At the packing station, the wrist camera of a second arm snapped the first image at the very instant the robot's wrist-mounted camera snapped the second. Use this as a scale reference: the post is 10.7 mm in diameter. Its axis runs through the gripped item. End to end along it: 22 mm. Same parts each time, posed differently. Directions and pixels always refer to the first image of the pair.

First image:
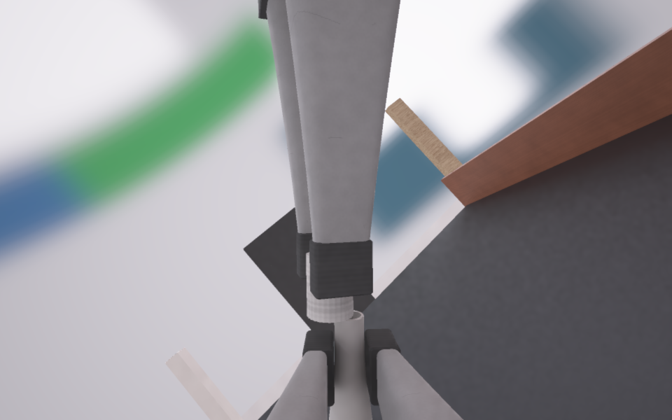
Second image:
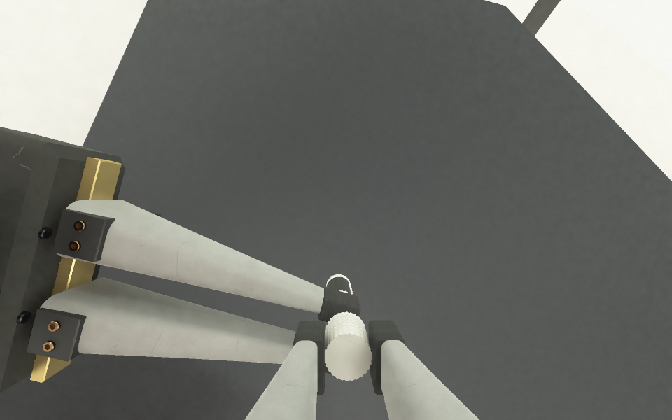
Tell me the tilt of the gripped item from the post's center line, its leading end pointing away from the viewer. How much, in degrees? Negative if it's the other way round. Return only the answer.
0
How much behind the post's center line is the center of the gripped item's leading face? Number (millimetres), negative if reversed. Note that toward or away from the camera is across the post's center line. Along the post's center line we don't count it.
-2.0
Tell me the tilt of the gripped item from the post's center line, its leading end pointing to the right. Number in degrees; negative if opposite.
0

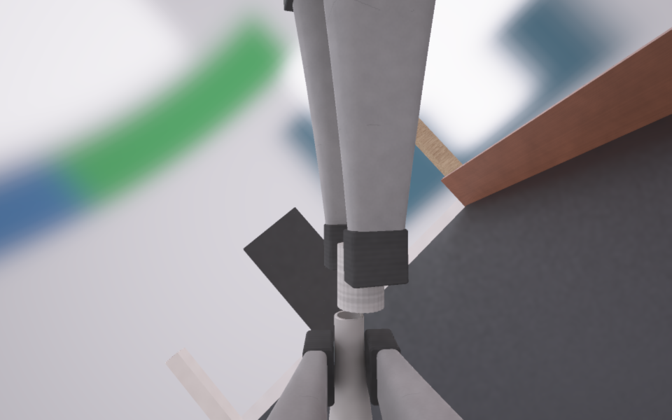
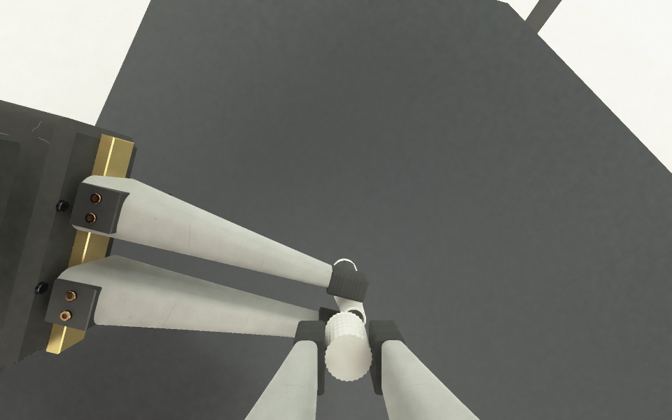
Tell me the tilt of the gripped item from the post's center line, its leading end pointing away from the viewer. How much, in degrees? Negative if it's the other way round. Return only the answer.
-1
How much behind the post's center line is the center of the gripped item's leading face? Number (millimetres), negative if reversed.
-2.6
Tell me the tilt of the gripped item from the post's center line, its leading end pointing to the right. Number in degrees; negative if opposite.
-1
